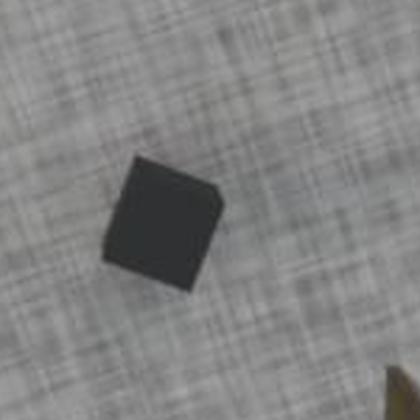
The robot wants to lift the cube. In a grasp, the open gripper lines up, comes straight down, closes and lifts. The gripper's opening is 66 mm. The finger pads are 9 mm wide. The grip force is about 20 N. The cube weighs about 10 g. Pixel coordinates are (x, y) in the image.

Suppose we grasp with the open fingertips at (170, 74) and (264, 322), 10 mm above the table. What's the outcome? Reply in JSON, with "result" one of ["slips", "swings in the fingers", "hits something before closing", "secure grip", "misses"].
{"result": "slips"}
